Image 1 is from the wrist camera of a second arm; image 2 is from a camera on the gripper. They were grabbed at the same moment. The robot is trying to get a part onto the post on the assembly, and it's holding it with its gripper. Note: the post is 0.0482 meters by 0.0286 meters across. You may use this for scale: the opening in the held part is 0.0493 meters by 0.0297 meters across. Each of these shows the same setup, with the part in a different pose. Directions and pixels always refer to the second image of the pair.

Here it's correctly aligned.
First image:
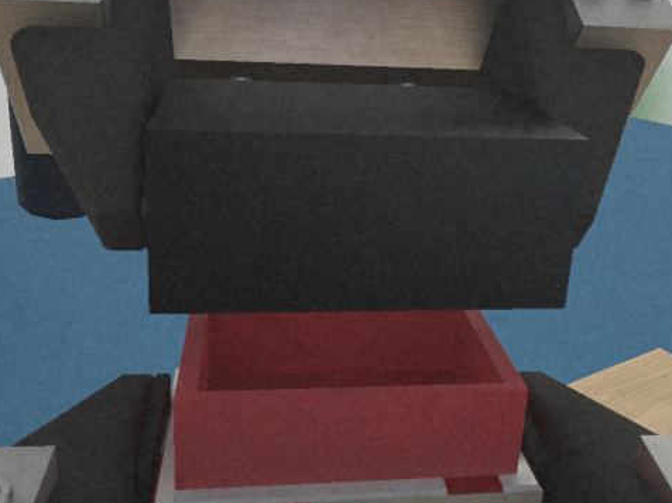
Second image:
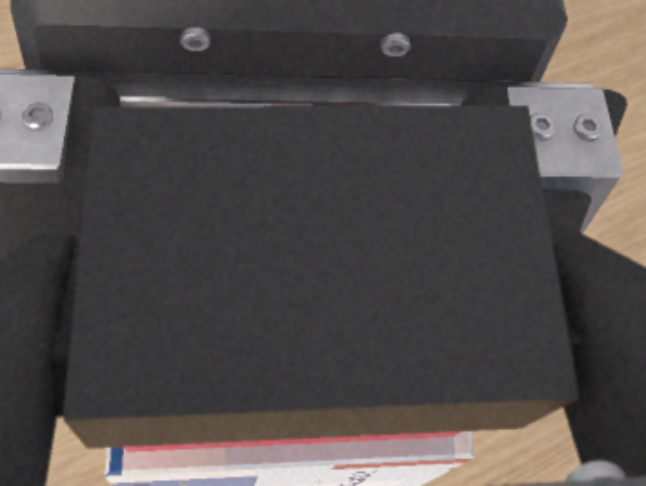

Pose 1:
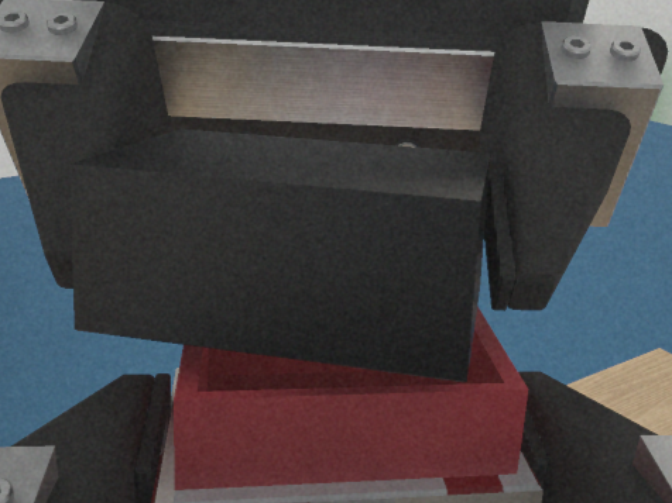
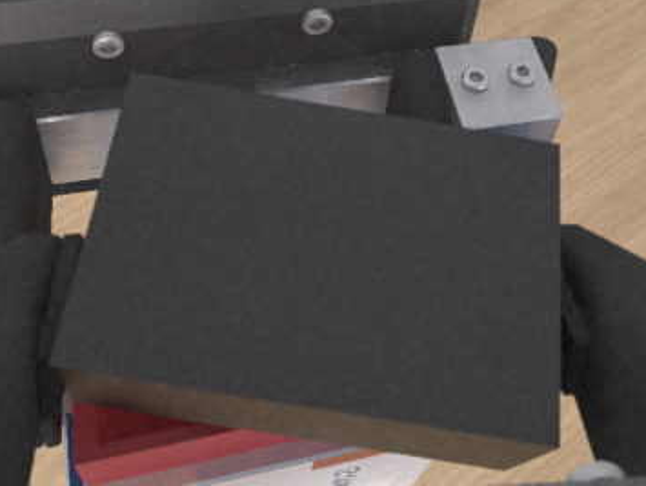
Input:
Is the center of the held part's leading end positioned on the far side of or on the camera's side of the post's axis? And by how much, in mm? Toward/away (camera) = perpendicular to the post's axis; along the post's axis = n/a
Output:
far side, 1.1 mm

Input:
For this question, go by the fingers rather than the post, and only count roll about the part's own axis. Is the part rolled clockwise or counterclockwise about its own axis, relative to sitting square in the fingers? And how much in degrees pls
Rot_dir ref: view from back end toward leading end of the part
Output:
clockwise, 11 deg

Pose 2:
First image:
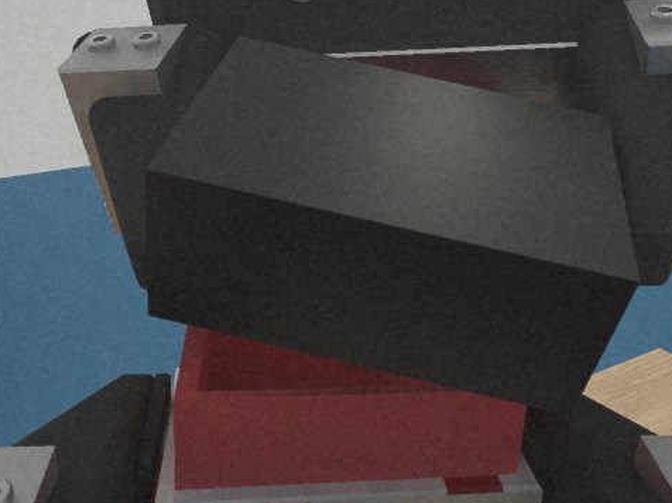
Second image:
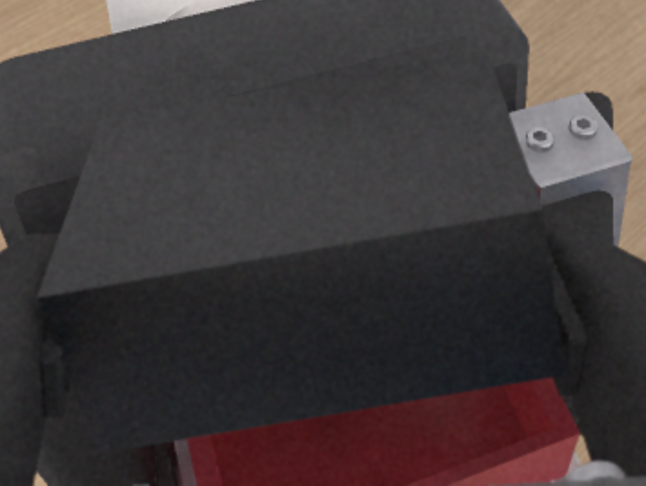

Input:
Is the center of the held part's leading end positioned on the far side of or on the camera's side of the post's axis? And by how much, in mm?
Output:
far side, 4.7 mm

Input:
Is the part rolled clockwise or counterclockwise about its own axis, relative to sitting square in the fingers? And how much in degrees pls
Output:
clockwise, 5 deg

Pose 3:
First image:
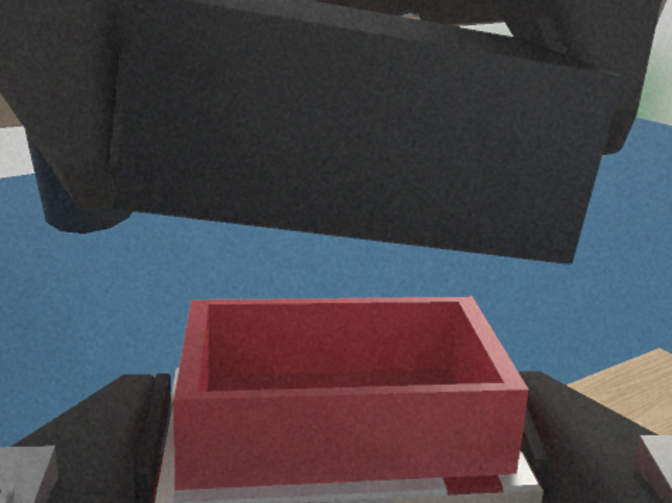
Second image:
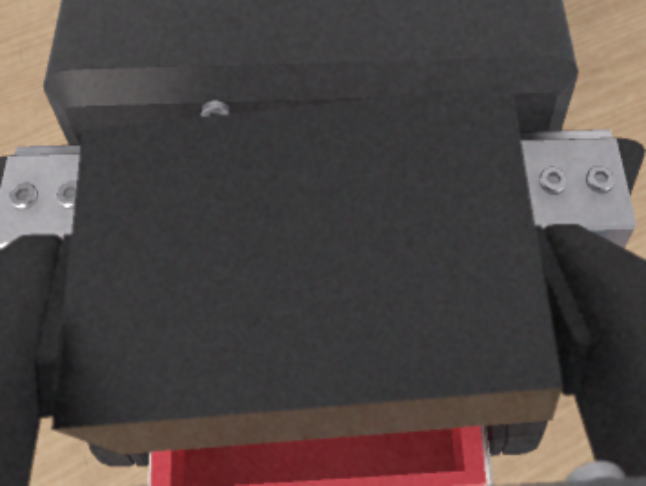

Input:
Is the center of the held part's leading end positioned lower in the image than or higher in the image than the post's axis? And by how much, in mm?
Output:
higher, 6.6 mm

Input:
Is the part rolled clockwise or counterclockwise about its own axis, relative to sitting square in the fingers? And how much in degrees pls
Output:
0 deg

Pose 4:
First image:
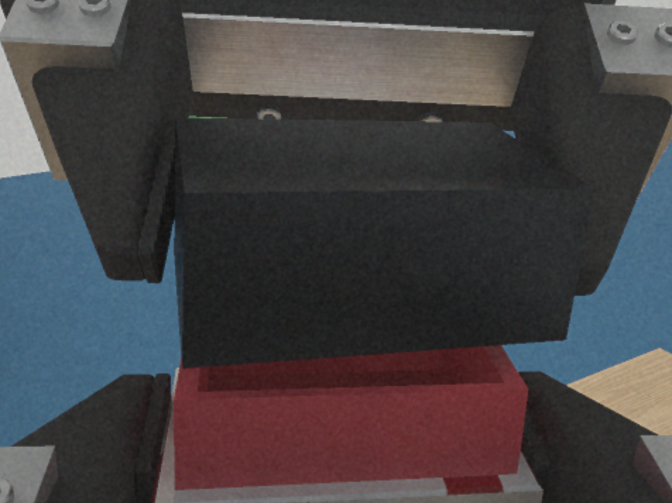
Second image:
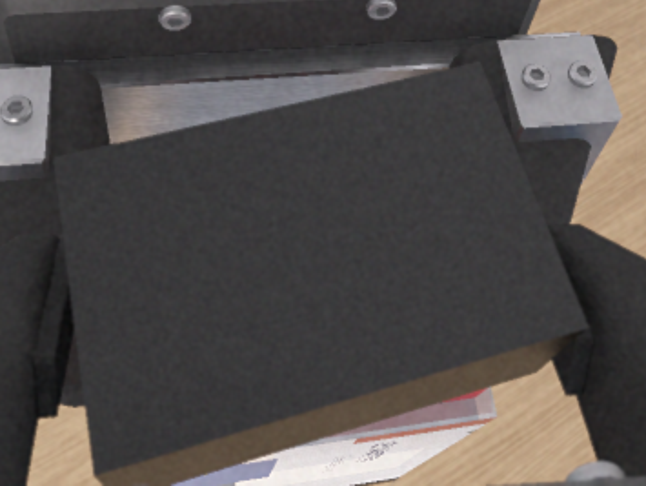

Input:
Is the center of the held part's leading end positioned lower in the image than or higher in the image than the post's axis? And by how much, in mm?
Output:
lower, 2.1 mm

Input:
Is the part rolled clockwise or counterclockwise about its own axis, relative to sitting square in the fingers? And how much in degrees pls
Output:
counterclockwise, 13 deg
